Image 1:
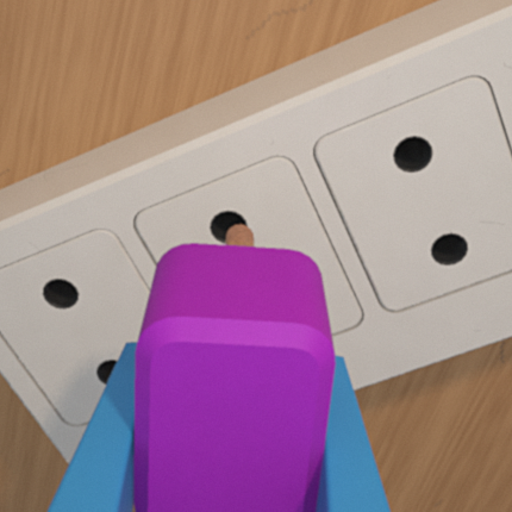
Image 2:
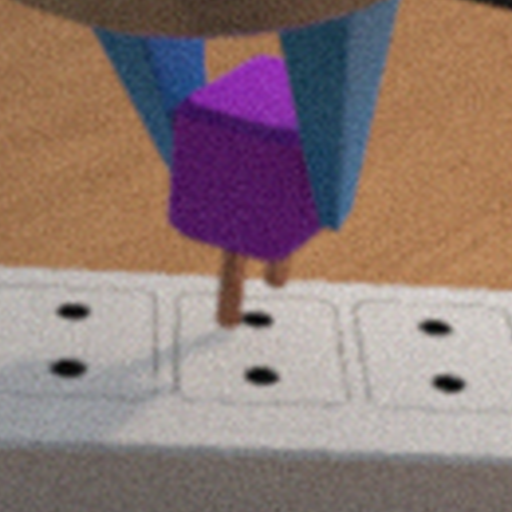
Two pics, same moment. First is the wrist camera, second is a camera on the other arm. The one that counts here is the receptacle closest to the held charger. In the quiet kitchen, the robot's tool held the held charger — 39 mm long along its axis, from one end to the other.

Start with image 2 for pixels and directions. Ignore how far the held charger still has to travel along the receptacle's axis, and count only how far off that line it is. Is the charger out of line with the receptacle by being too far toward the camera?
No

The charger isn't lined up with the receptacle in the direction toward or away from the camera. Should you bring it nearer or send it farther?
Nearer

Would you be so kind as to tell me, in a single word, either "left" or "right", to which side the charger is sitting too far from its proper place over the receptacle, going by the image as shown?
left

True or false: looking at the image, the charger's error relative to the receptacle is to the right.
False

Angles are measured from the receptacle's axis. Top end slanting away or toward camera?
away

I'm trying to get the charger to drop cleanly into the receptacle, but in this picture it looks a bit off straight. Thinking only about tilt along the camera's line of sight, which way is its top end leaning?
Away from the camera

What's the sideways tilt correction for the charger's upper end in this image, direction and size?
Left, 2°

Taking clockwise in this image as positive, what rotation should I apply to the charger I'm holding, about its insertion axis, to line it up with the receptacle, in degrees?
-28°

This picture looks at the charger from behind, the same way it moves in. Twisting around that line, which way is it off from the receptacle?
Clockwise.
